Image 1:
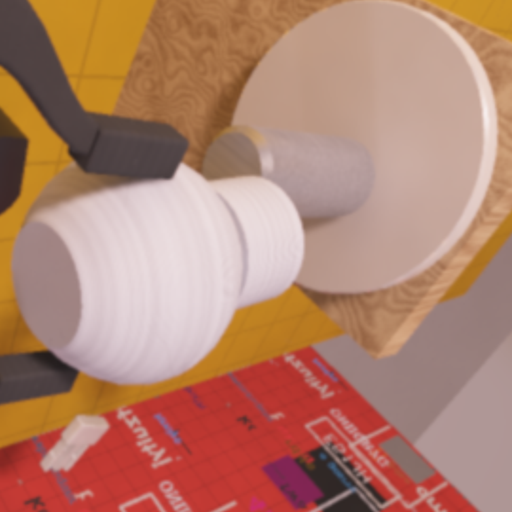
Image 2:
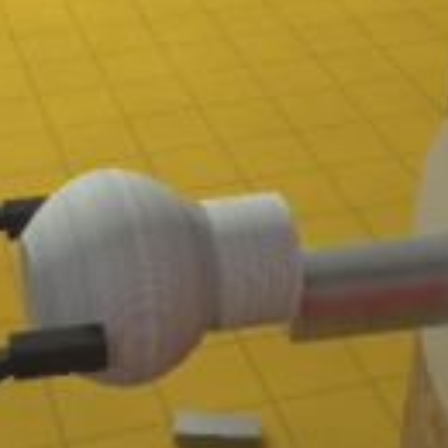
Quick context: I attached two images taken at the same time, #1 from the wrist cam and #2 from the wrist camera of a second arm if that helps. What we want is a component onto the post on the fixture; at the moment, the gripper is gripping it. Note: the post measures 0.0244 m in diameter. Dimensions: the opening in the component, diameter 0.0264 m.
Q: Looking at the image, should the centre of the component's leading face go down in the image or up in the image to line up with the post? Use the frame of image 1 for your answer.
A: Up
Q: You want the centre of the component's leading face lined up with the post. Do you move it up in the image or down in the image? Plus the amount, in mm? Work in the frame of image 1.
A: Up, 17.0 mm
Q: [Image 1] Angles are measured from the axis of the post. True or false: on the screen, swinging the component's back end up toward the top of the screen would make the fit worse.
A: False
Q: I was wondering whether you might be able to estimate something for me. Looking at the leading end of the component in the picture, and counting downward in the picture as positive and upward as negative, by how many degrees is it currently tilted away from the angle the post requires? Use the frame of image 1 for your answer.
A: -7°
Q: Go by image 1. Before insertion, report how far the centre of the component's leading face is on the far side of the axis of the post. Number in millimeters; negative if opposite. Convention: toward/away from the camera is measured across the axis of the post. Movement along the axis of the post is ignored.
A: -10.3
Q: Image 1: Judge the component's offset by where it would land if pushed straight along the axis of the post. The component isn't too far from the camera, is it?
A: No, it isn't.
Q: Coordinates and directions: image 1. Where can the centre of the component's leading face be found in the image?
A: [252, 238]
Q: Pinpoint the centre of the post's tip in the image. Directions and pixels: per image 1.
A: [230, 171]
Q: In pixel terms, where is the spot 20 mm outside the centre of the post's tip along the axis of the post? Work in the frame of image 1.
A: [175, 169]
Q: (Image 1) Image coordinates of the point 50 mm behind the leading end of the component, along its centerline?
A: [91, 275]
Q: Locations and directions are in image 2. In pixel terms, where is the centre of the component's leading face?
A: [280, 257]
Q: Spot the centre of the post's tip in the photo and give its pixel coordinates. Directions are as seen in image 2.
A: [282, 297]
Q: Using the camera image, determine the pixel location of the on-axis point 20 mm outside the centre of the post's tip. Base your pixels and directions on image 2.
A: [206, 306]
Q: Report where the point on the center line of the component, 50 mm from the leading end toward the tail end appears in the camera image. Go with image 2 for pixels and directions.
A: [77, 285]
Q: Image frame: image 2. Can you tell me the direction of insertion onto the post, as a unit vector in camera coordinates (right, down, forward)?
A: [0.98, -0.13, 0.12]
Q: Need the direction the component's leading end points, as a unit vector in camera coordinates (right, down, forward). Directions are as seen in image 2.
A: [0.96, -0.18, 0.23]
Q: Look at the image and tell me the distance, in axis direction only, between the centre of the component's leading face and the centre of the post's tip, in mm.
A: 3.2 mm
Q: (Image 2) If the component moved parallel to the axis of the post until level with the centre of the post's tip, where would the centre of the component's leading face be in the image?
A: [293, 256]
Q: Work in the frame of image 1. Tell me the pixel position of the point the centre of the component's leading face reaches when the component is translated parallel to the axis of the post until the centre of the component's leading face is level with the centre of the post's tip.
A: [260, 238]
